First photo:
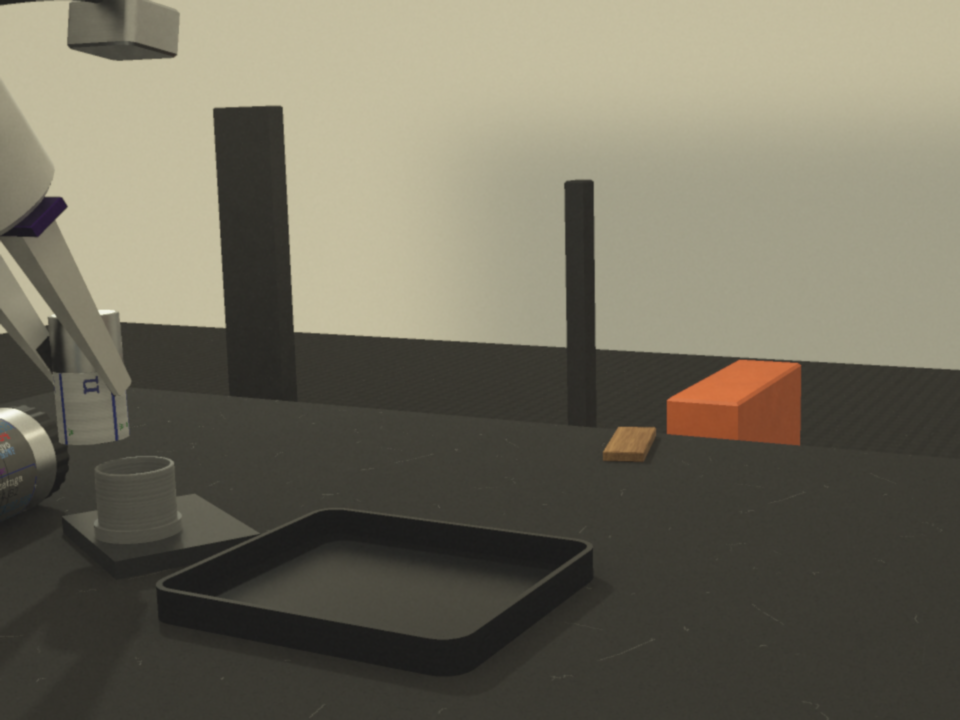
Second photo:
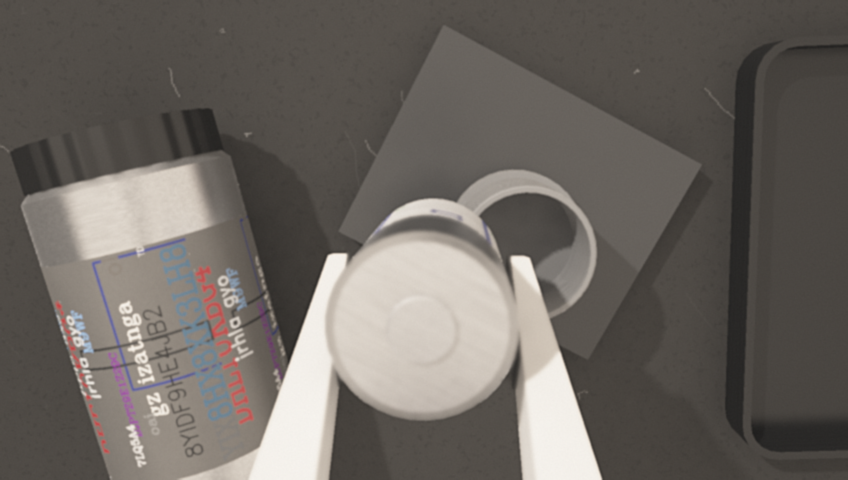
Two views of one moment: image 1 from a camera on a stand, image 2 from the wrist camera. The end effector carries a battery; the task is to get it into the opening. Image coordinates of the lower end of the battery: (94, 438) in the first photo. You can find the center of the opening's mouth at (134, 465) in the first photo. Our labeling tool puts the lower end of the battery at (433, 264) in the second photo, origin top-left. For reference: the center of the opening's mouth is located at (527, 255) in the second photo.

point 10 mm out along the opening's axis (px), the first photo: (132, 445)
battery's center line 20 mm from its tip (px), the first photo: (91, 398)
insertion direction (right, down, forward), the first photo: [0.03, 0.99, 0.17]
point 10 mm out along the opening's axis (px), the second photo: (532, 262)
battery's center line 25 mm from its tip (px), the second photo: (429, 284)
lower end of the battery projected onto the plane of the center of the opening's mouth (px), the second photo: (433, 256)
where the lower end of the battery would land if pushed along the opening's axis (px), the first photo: (96, 460)
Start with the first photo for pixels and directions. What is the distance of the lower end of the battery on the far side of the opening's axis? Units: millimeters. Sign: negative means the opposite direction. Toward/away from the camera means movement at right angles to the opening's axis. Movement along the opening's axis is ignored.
18
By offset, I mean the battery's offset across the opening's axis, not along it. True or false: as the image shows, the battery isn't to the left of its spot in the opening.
False
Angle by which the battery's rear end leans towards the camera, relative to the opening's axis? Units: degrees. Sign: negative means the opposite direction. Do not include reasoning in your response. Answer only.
-2.3
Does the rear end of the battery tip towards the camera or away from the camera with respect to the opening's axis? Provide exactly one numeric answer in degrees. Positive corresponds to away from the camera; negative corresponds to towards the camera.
2.3
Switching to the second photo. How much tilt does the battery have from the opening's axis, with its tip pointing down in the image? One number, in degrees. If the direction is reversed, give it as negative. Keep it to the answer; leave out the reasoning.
1.0
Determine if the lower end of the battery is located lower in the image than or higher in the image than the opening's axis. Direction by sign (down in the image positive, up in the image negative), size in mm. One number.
0
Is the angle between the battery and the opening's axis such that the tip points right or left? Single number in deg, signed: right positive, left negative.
2.2
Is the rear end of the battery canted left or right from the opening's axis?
left
